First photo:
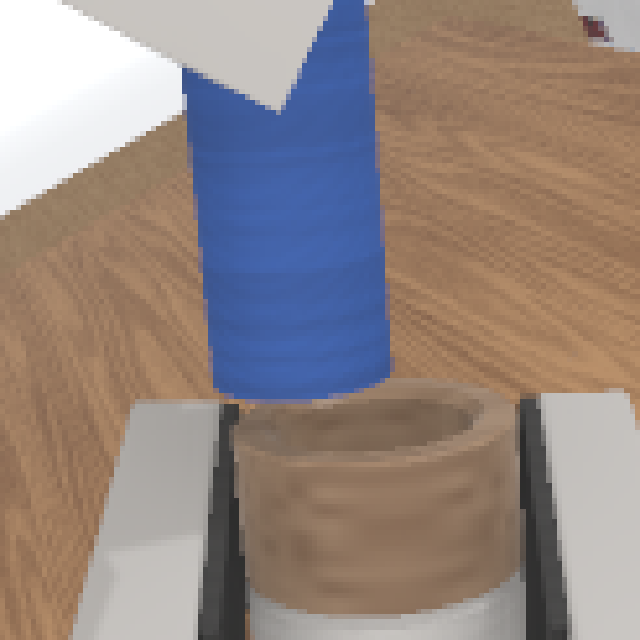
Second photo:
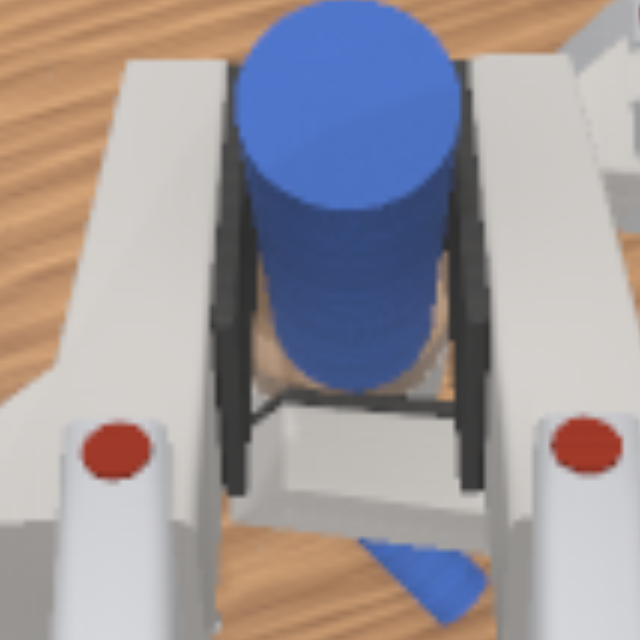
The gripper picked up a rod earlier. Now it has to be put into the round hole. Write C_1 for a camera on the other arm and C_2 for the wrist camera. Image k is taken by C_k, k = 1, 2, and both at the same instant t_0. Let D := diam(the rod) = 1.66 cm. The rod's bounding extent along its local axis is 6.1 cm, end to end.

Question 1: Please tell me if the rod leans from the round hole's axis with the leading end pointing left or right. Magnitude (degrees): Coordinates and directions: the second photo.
0 degrees

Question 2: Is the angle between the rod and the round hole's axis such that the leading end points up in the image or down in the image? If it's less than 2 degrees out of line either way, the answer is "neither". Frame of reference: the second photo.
neither

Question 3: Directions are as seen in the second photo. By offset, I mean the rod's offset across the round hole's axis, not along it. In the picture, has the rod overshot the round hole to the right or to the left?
It has overshot to the right.

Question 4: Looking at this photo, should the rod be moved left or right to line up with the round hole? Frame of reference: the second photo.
It should be moved left.

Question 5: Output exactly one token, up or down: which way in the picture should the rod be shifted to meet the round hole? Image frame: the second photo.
up

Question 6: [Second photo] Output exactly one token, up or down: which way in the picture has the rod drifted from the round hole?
down
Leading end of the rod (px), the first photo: (302, 375)
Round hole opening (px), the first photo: (373, 416)
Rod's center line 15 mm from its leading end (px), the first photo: (288, 214)
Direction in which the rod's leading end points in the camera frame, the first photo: [0.07, 0.95, 0.29]
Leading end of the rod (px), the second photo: (353, 311)
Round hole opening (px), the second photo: (333, 266)
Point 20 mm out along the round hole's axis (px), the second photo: (330, 209)
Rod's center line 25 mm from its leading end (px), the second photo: (351, 241)
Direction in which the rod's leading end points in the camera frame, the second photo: [0.01, 0.38, 0.93]
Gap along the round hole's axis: 5.0 mm
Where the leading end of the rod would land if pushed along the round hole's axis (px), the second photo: (353, 322)
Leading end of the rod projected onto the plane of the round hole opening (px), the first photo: (307, 427)
